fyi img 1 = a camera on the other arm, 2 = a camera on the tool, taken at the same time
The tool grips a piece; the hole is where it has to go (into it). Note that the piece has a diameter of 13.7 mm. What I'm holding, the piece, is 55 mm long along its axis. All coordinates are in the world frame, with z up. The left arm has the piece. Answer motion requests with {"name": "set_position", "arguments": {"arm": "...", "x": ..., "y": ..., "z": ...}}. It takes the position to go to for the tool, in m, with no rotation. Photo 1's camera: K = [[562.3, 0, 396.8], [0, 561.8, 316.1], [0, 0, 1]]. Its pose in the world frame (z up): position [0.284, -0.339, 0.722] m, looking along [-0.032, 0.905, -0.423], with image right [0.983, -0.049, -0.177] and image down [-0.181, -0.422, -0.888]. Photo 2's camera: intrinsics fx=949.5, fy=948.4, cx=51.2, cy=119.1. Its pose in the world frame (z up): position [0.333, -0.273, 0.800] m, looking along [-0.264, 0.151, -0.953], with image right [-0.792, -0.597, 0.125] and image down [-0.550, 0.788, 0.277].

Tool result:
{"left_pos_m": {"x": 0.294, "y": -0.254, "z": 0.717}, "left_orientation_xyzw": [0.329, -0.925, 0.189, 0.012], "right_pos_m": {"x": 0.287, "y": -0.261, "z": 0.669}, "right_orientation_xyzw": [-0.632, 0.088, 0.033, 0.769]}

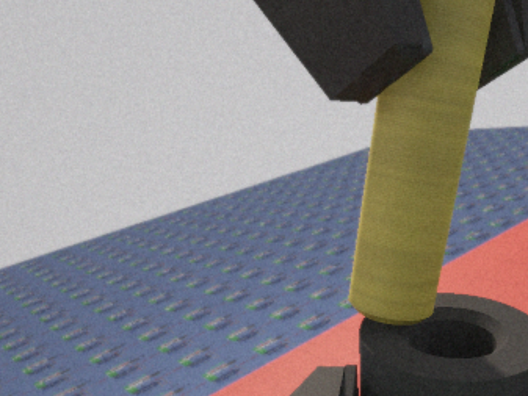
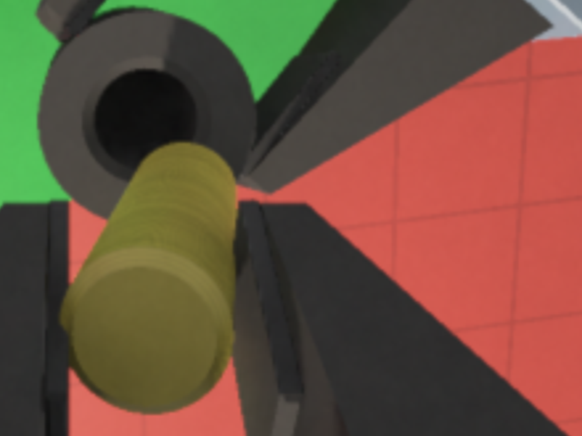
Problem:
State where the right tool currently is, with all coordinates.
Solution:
{"x": 0.287, "y": -0.261, "z": 0.669}
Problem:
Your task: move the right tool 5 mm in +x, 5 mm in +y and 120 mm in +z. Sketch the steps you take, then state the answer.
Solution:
Now at {"x": 0.287, "y": -0.261, "z": 0.669}
Move by {"x": 0.005, "y": 0.005, "z": 0.120}
x: 0.287 + 0.005 = 0.292
y: -0.261 + 0.005 = -0.256
z: 0.669 + 0.120 = 0.789
Answer: {"name": "set_position", "arguments": {"arm": "right", "x": 0.292, "y": -0.256, "z": 0.789}}
